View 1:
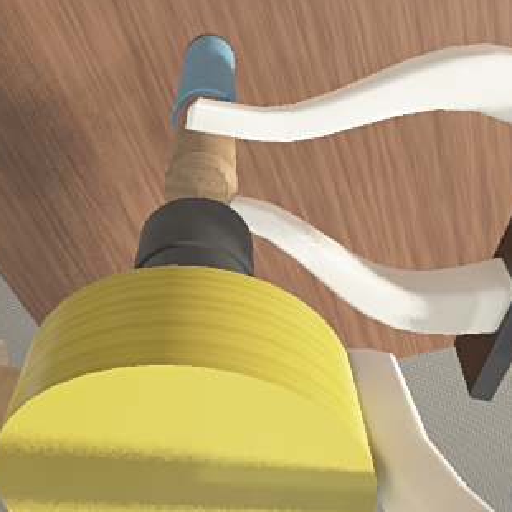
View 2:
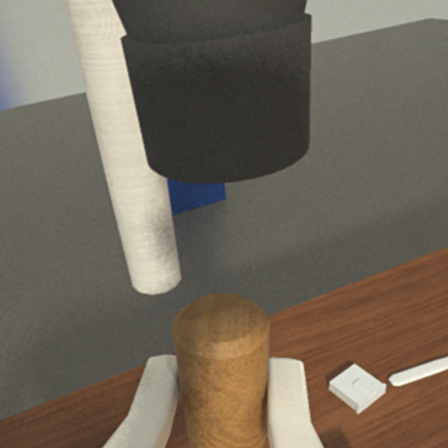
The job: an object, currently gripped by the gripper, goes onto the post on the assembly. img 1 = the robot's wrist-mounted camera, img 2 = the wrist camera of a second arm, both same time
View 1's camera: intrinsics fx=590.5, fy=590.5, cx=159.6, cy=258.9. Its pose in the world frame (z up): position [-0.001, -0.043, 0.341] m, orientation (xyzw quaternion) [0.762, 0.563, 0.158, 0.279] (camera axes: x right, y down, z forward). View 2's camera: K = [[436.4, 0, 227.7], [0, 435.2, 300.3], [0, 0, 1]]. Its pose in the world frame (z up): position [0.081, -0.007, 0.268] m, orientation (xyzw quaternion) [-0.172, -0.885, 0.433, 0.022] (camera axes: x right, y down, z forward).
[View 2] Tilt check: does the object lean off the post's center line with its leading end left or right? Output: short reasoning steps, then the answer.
Leading end at (227, 151)
10 mm back along its center line: (219, 70)
If it were straight, that would be at (225, 70)
The difference has a component of 5.4 px left
At about 8.11 px/mm, that's 5.4 / 8.11 = 0.7 mm
Its rear end leans asin(0.7 / 10) = 4° that way, so its leading end points right
Answer: right
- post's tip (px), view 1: (200, 189)
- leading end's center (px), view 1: (195, 245)
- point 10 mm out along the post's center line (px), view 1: (198, 209)
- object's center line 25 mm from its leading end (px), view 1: (190, 333)
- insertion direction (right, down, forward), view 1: [0.09, -0.54, 0.84]
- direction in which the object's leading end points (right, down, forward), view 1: [0.09, -0.59, 0.80]
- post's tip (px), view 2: (220, 316)
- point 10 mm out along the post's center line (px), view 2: (217, 269)
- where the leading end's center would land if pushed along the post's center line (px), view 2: (233, 315)
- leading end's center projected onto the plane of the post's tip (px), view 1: (200, 181)
